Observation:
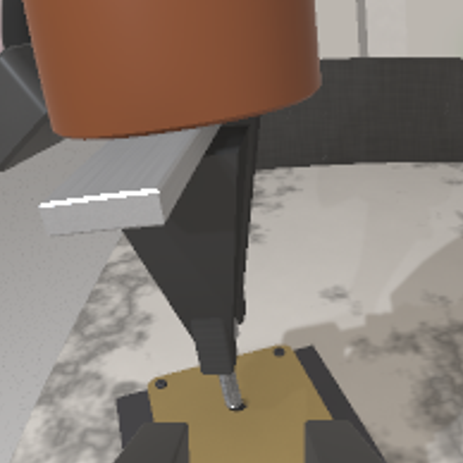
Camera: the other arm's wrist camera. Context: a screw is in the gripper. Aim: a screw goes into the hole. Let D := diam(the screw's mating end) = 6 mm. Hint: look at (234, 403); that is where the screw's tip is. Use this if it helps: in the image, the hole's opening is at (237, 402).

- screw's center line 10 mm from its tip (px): (228, 379)
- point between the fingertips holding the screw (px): (225, 338)
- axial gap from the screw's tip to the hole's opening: 2 mm
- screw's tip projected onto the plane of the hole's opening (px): (235, 408)
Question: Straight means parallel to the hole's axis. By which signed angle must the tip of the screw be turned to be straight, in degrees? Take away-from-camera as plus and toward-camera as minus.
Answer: +11.4°
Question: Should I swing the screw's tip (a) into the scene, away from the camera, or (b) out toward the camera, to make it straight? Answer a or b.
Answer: a
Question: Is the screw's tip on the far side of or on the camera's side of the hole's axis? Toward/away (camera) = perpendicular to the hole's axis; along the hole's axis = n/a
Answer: camera's side
